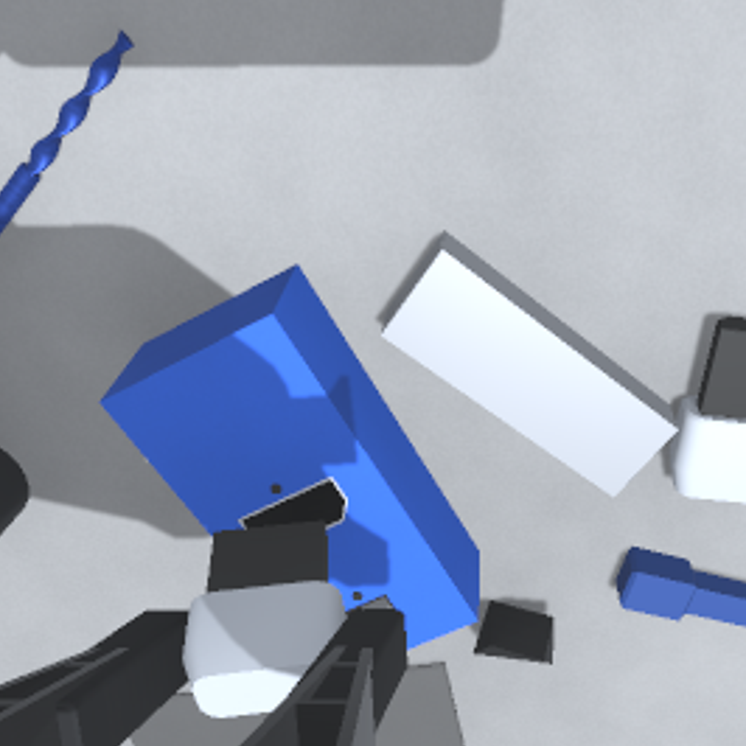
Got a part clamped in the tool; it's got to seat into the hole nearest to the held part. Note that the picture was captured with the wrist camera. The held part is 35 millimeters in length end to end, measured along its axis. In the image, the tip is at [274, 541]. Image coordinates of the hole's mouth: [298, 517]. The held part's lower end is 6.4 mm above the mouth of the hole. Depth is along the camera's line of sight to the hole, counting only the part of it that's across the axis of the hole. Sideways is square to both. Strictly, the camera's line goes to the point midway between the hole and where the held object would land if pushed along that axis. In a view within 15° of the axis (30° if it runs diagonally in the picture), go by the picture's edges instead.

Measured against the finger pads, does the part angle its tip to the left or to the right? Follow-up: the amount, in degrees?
Left, 10°

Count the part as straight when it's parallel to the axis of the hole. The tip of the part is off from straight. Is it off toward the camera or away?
toward

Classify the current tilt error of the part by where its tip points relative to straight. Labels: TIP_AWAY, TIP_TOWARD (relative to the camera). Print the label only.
TIP_TOWARD

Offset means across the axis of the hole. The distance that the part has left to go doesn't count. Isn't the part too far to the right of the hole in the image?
No

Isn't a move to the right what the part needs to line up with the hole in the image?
Yes

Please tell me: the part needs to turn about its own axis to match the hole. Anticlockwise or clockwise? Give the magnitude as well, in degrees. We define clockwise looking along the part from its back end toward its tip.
Anticlockwise, 24°

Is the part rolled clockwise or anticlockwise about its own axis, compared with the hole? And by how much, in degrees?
Clockwise, 24°

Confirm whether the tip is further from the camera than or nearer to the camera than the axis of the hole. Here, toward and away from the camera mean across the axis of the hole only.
Further

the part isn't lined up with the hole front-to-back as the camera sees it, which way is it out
back, away from the camera

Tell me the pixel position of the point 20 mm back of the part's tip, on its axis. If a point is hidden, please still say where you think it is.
[269, 621]

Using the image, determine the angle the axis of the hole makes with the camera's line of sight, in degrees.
34°

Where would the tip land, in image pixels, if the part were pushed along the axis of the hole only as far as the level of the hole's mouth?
[280, 522]
